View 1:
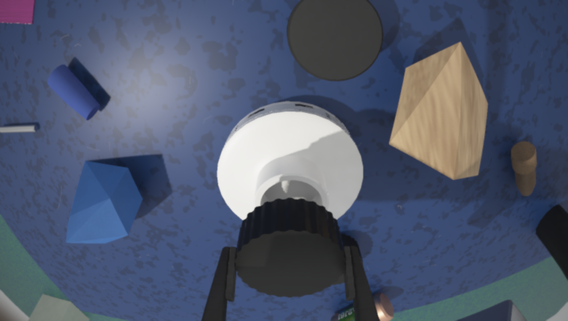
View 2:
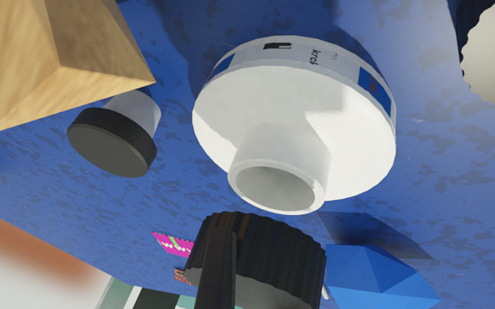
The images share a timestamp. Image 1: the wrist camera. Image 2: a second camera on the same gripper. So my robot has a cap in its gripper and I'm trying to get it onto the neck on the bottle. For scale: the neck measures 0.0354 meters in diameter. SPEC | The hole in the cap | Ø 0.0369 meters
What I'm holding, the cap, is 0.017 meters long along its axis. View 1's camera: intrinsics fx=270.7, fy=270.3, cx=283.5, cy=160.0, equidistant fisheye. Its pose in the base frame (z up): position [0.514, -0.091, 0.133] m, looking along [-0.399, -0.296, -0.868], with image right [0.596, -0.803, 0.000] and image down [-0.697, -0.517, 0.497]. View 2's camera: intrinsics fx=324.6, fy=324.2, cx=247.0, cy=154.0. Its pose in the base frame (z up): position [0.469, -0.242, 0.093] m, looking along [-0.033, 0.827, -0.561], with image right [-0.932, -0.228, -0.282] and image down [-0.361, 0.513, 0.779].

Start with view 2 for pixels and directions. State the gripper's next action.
Move the cap 0.9 mm left and 0.8 mm toward the camera. Then slide it straight on.
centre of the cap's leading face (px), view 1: x=289, y=236
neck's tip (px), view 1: x=291, y=205
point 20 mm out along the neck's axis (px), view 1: x=292, y=236
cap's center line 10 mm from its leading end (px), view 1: x=290, y=255
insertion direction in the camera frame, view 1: [0.00, -0.50, 0.87]
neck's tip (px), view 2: x=274, y=190
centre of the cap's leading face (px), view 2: x=262, y=243
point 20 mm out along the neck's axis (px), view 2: x=259, y=243
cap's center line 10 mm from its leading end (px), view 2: x=254, y=273
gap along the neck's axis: 19.5 mm
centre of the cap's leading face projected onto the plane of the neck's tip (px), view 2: x=276, y=192
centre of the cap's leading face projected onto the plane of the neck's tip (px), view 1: x=289, y=206

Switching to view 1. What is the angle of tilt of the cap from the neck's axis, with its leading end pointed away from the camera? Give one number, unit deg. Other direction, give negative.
0.0
